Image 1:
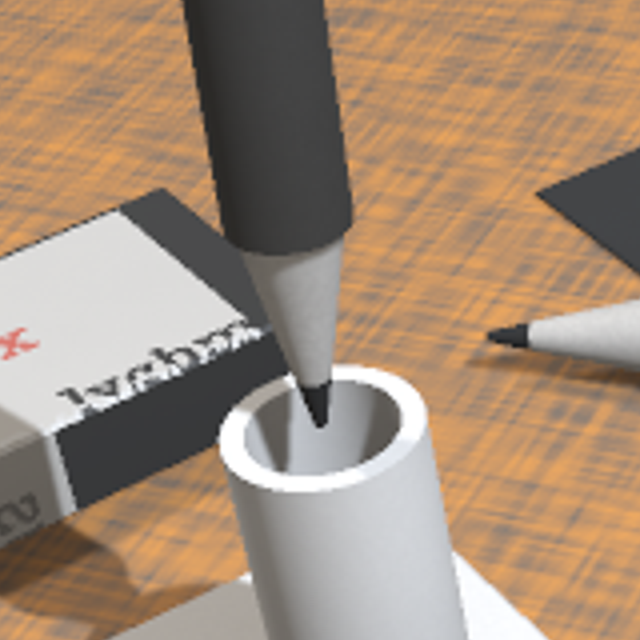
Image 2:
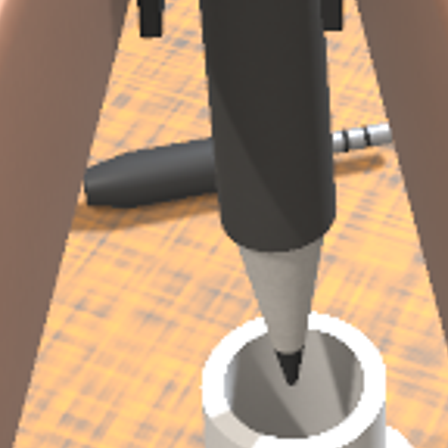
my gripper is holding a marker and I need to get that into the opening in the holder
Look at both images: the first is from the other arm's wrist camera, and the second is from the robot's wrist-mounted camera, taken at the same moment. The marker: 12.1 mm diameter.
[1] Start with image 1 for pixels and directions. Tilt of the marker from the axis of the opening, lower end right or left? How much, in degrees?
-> left, 3 deg

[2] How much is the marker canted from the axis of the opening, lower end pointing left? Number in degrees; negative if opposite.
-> 3

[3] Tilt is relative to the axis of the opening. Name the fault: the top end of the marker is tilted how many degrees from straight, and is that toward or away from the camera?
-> 2 degrees away from the camera

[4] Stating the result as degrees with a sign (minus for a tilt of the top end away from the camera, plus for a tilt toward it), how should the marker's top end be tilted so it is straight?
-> +2°

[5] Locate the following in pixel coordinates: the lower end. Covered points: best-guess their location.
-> (320, 424)

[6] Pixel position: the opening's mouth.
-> (322, 427)

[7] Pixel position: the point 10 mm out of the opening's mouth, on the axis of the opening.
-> (304, 343)

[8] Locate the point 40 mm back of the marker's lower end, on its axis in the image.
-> (261, 54)

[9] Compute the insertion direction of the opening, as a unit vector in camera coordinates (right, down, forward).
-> [0.05, 0.76, 0.64]

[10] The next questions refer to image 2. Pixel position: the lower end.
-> (292, 381)

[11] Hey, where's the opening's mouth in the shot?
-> (294, 381)

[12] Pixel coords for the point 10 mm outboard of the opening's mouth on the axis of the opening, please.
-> (291, 312)

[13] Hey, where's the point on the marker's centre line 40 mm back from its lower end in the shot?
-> (267, 74)

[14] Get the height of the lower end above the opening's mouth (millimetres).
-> 0.2 mm

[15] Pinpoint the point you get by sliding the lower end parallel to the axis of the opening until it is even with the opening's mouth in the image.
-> (292, 382)

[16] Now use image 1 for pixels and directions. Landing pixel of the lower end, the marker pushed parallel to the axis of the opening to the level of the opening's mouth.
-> (321, 426)
